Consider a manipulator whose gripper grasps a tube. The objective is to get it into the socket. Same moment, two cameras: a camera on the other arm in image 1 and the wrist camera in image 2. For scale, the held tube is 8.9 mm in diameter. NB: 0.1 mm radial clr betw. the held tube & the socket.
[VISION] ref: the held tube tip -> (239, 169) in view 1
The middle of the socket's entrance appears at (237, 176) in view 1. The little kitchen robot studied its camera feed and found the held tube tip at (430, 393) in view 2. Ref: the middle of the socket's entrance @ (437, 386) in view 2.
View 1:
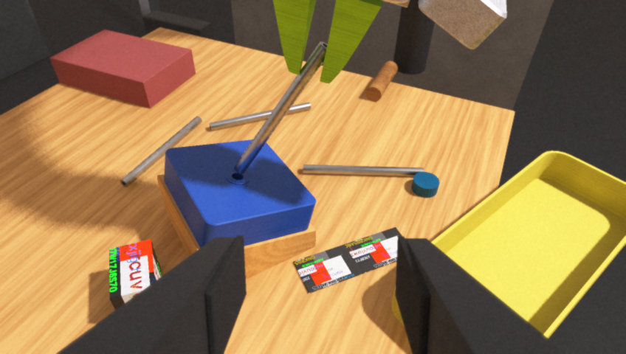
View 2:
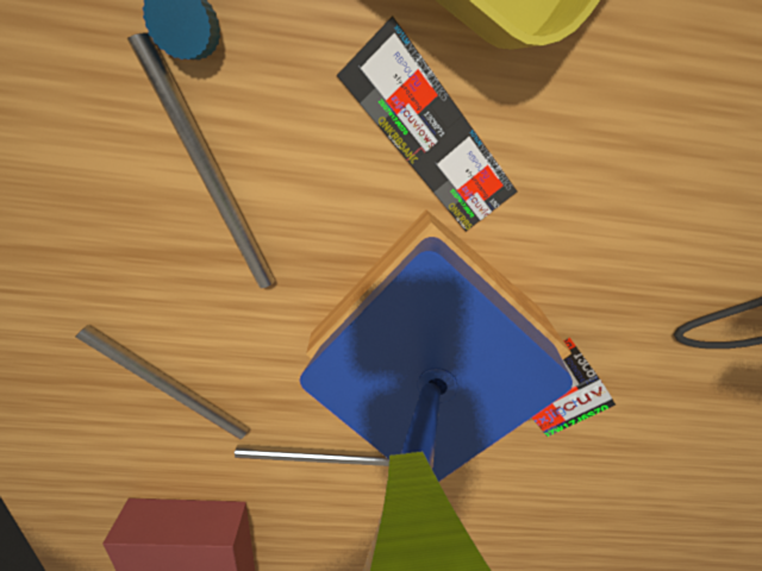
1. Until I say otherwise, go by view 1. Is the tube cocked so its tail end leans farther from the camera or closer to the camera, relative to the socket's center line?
Closer
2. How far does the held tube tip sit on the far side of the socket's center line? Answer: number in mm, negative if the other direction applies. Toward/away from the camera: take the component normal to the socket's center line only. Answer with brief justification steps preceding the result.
View 1: tip at (239, 169), socket at (237, 176)
View 2: tip at (430, 393), socket at (437, 386)
Let g be the gap along the axis, d the offset away from view 1's camera, and s the offset to the right in view 1
s ≈ 0.4 mm
In view 1 it looks 5.3 mm out along the axis: 0.82 g + 0.57 d = 5.3
In view 2 it looks -2.7 mm across the axis (right is positive): -0.95 d - 0.33 s = -2.7
Solving: g = 4.6 mm, d = 2.7 mm
Final answer: 2.7
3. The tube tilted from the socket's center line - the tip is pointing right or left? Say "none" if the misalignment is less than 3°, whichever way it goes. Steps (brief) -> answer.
Tip at (239, 169)
50 mm back along its center line: (272, 122)
If it were straight, that would be at (249, 111)
The difference has a component of 24.4 px right
At about 1.44 px/mm, that's 24.4 / 1.44 = 16.9 mm
Its tail end leans asin(16.9 / 50) = 20° that way, so its tip points left
Final answer: Left
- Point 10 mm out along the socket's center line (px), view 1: (239, 165)
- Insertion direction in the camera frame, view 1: [-0.23, 0.81, 0.54]
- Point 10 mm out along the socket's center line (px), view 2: (436, 400)
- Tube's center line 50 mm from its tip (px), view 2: (421, 434)
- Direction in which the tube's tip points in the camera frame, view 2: [0.17, 0.01, 0.99]
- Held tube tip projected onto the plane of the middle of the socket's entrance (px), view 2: (431, 387)
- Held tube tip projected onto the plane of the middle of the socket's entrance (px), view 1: (238, 174)
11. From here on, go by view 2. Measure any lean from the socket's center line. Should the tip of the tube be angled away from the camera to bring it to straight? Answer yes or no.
no
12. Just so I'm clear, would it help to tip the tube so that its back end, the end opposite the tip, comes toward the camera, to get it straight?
No
